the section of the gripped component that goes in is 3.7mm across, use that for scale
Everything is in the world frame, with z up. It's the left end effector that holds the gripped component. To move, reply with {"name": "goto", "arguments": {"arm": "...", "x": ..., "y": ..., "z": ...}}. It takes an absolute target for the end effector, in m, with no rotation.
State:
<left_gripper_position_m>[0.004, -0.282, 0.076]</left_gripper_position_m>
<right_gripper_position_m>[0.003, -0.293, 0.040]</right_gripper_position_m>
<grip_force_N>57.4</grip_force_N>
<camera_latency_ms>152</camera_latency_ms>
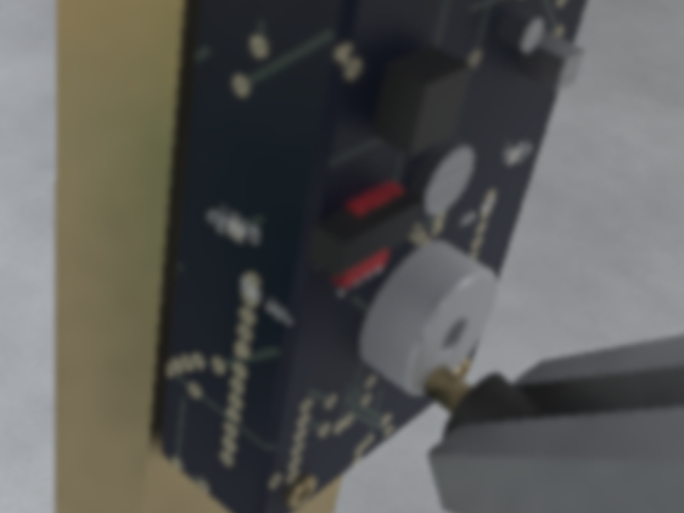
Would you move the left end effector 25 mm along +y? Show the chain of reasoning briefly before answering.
Now at [0.004, -0.282, 0.076]
Move by [0.000, 0.025, 0.000]
x: 0.004 + 0.000 = 0.004
y: -0.282 + 0.025 = -0.257
z: 0.076 + 0.000 = 0.076
So: {"name": "goto", "arguments": {"arm": "left", "x": 0.004, "y": -0.257, "z": 0.076}}
